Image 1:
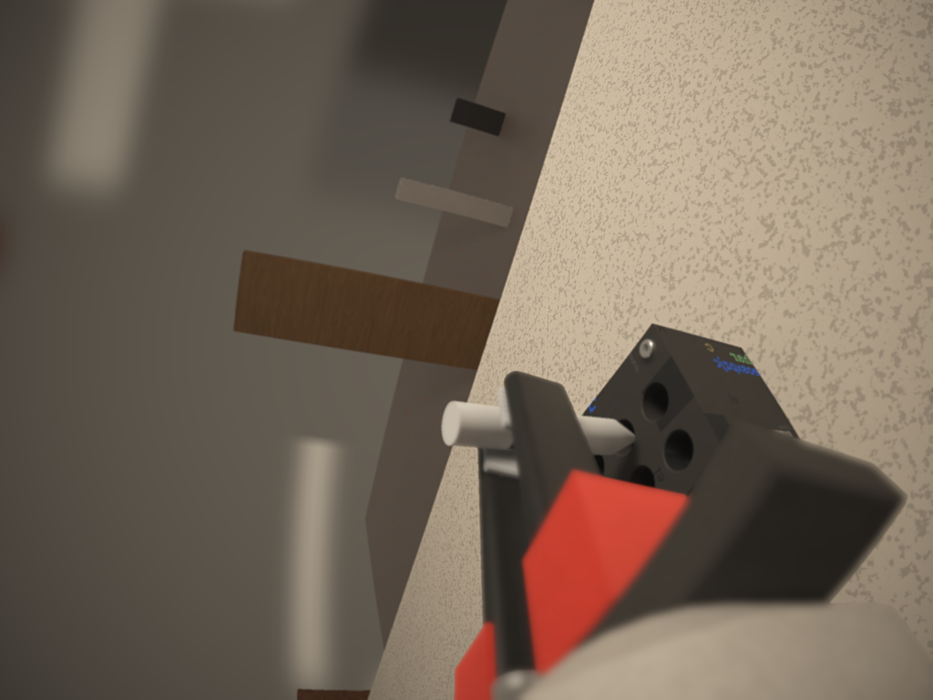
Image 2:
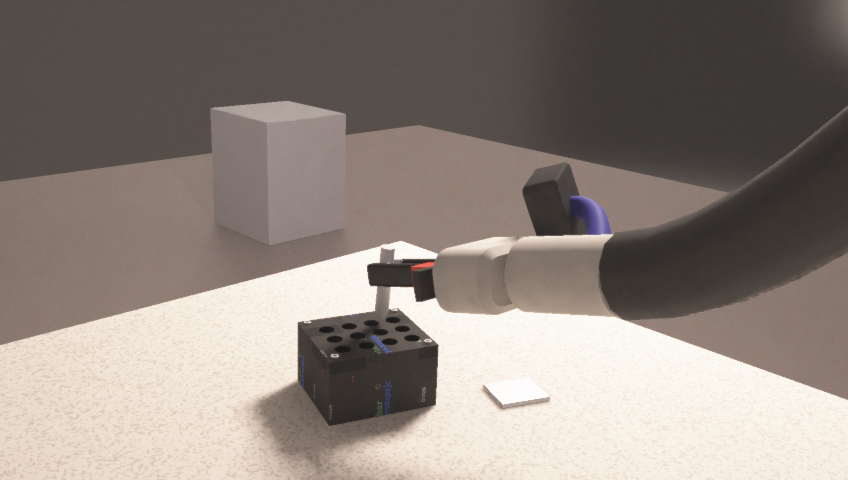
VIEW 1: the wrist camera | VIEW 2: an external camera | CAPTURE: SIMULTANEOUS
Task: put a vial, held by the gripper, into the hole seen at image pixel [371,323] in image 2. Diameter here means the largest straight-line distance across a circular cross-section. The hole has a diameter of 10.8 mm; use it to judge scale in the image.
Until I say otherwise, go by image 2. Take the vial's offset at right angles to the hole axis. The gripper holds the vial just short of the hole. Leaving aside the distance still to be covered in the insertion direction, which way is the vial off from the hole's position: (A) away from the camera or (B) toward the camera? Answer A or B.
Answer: B
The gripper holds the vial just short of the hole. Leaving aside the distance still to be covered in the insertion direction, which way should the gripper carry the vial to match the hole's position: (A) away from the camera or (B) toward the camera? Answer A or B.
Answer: A
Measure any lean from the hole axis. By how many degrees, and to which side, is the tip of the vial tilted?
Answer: 4° to the left
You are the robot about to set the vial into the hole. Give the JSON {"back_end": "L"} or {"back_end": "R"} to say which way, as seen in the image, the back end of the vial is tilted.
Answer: {"back_end": "R"}
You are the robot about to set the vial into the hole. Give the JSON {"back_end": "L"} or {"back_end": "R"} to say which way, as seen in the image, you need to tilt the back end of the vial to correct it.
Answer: {"back_end": "L"}
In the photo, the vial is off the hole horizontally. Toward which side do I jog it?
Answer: The left side
